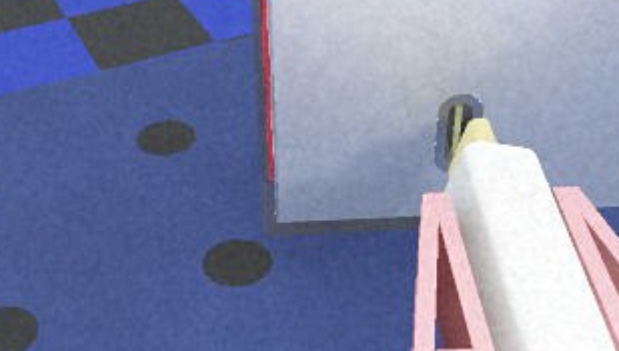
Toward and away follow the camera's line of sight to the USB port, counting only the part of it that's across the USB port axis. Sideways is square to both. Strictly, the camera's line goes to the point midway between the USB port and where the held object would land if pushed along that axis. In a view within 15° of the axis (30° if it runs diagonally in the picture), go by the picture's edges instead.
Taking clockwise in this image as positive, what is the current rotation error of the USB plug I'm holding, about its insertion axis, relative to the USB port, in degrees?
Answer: +15°
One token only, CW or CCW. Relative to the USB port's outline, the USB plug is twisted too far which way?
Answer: CW
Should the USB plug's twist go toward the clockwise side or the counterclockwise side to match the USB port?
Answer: counterclockwise
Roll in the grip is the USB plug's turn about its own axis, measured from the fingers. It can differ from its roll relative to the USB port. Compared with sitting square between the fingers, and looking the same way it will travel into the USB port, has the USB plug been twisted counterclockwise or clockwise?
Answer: clockwise
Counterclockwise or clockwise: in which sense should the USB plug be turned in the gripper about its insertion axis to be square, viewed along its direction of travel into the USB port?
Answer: Counterclockwise
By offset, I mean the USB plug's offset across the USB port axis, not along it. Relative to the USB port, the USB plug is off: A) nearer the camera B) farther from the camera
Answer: A
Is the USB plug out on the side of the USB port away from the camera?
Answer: No
